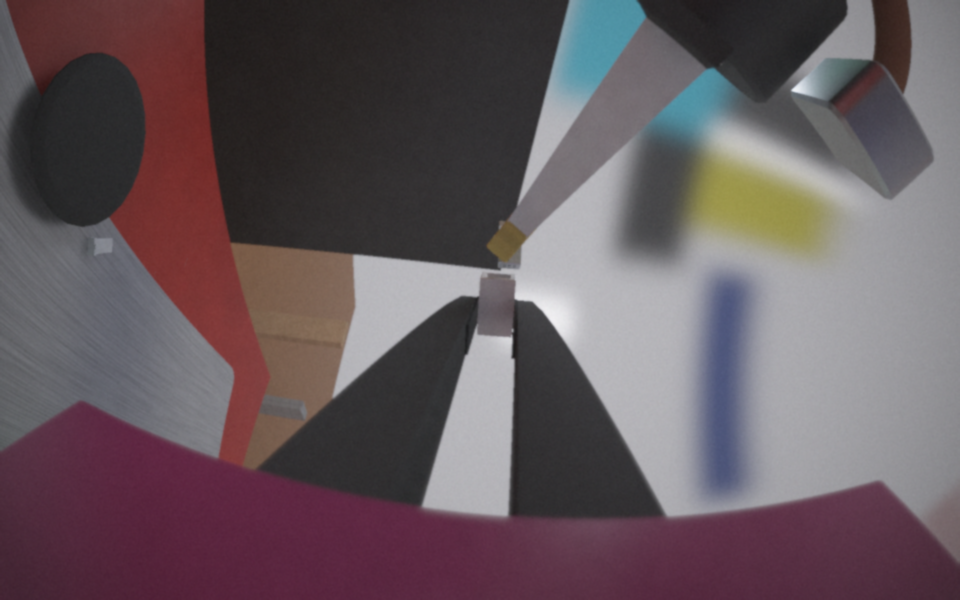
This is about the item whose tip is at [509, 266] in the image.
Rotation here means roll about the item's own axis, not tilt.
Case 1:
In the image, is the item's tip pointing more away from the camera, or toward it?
toward
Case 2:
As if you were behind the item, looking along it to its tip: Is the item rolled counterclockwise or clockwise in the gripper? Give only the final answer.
counterclockwise
